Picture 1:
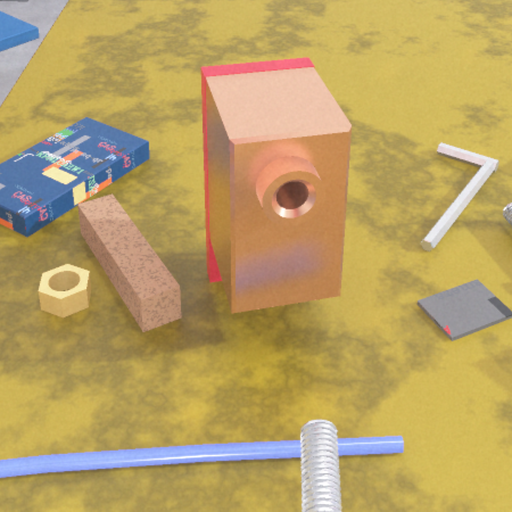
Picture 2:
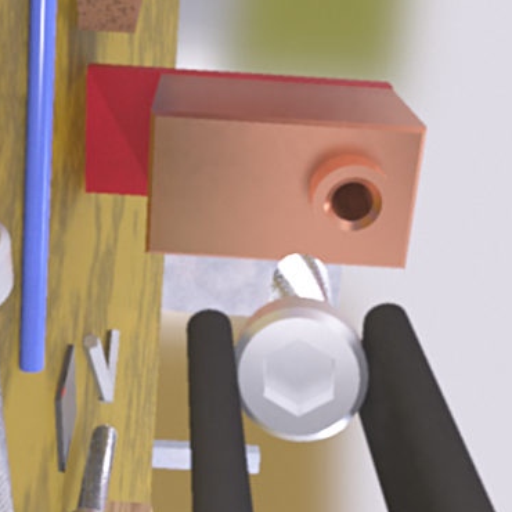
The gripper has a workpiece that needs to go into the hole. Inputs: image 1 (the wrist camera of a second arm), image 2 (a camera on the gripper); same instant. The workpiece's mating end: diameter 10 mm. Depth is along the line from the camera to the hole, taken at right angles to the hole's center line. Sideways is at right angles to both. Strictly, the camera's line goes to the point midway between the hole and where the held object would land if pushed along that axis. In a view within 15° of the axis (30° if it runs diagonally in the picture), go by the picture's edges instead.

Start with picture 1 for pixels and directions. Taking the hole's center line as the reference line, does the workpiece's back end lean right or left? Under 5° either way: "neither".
Left
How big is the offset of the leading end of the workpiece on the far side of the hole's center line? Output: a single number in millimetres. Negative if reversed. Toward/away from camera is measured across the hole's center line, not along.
+17.6
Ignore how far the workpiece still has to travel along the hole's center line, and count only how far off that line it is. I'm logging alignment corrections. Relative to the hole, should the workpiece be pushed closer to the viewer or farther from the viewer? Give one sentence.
It should be pushed closer to the viewer.
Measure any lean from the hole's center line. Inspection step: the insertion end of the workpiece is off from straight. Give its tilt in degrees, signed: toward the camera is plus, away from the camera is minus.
2.4°
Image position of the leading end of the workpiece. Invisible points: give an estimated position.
[318, 429]
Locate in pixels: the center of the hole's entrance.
[294, 198]
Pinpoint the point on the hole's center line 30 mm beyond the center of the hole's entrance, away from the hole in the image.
[319, 254]
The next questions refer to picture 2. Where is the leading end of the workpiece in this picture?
[300, 280]
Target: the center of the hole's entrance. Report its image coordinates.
[353, 204]
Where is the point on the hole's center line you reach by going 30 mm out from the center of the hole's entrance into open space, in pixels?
[374, 250]
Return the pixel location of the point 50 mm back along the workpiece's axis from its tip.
[298, 367]
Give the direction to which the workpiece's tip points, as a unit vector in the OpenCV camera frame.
[0.12, -0.08, 0.99]
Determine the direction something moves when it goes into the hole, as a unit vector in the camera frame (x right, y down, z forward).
[0.01, -0.33, 0.94]
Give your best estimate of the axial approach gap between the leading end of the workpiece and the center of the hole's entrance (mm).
74.1 mm
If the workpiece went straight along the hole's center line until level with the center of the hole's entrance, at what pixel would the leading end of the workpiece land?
[272, 154]
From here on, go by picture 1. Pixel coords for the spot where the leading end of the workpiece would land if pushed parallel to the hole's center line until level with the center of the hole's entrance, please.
[257, 258]
